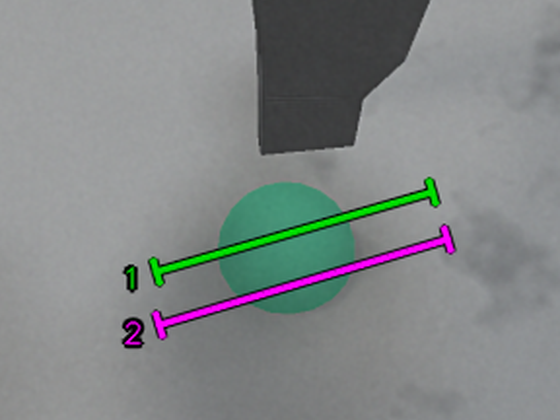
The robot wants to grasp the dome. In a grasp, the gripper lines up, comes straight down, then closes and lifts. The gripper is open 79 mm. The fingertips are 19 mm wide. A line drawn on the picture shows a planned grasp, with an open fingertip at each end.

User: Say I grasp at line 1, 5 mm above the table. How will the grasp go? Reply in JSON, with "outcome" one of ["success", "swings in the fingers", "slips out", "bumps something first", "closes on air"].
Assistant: {"outcome": "success"}
